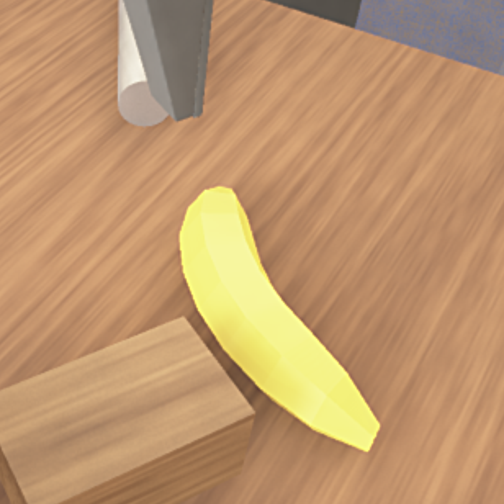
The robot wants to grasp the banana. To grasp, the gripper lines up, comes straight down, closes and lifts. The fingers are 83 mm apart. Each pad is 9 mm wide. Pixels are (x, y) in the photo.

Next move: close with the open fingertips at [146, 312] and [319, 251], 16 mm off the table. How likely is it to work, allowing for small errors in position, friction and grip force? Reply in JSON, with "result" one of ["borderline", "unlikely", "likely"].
{"result": "borderline"}
